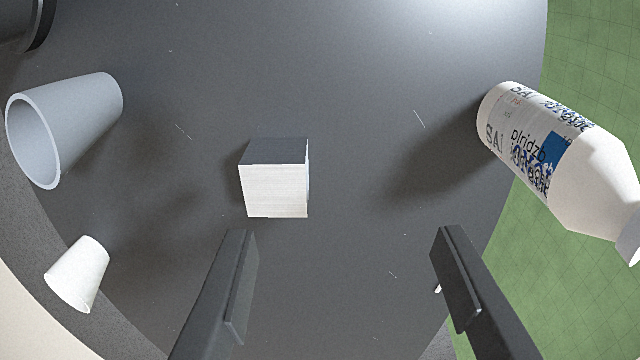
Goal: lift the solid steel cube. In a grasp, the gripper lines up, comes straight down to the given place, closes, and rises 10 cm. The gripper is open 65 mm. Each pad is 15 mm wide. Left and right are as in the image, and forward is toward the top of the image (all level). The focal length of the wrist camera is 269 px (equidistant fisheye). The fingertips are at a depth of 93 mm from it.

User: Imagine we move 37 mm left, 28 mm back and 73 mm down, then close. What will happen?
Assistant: It's held firmly, and lifts cleanly.

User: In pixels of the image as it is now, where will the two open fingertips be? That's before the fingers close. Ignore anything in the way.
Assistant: (228, 191) and (328, 191)

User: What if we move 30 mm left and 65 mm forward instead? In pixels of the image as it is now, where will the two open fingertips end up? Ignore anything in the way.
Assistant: (131, 65) and (373, 43)

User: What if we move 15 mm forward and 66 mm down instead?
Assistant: (276, 132) and (397, 132)

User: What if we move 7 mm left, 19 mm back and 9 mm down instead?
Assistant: (251, 260) and (400, 258)

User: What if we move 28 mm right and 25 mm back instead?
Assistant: (333, 285) and (471, 273)
